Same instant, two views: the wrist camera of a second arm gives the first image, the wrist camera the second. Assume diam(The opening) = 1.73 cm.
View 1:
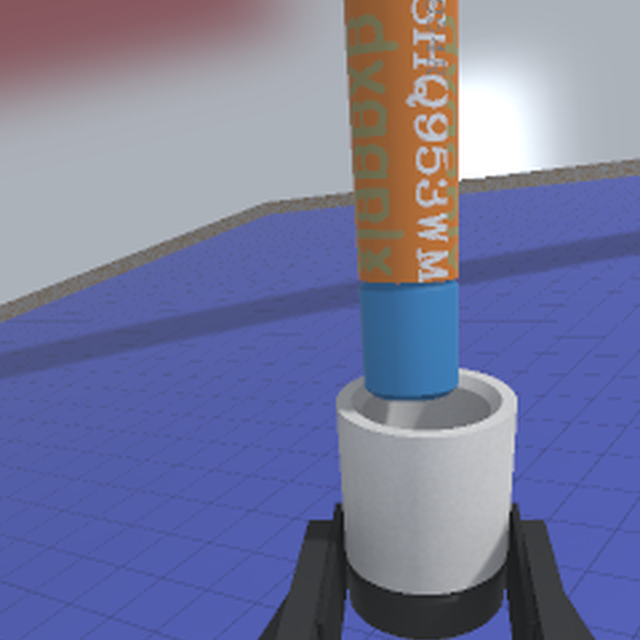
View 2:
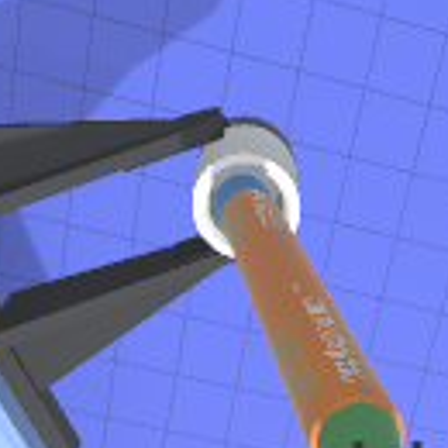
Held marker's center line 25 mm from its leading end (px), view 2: x=258, y=232
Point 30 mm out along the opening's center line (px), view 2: x=245, y=257
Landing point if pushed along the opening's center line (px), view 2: x=242, y=199
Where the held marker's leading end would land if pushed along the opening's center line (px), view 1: x=411, y=398
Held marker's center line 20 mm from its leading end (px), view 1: x=407, y=227
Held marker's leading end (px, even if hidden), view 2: x=242, y=201

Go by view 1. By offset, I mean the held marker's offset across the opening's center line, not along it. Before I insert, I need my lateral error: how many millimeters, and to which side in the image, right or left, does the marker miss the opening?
2.0 mm, left
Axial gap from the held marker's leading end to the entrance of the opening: 0.9 mm

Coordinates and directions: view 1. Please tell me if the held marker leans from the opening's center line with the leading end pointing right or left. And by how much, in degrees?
1° right
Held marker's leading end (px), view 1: x=411, y=391

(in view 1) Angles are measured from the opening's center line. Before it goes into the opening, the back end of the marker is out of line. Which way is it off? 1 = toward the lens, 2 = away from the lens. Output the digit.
2

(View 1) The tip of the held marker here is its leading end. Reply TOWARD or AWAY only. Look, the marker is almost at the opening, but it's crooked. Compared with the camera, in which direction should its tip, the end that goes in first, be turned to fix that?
AWAY
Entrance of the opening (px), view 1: x=426, y=398
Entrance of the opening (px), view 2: x=246, y=208
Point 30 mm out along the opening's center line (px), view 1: x=426, y=144
